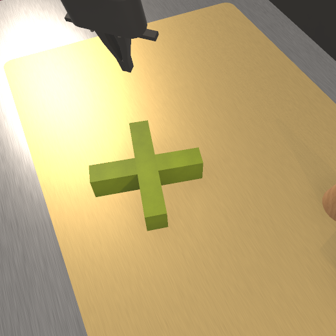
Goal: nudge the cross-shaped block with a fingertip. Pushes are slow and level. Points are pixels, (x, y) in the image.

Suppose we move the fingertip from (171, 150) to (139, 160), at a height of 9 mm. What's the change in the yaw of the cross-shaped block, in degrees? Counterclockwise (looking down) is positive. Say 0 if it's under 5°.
22

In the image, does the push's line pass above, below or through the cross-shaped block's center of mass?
Above it
